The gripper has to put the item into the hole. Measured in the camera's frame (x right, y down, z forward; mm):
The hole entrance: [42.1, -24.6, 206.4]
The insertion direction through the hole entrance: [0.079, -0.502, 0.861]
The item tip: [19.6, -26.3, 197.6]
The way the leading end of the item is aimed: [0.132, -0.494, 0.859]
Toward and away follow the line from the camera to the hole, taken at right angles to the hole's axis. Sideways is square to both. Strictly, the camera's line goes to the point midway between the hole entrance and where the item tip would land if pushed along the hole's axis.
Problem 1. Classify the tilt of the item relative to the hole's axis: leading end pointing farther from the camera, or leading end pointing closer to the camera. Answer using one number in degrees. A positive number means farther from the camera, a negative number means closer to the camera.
1
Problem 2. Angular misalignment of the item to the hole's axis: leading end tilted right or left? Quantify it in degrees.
right, 3°
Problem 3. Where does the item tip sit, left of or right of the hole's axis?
left
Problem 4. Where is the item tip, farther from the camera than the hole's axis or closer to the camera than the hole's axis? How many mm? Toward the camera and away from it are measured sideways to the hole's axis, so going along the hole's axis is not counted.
closer, 10.1 mm
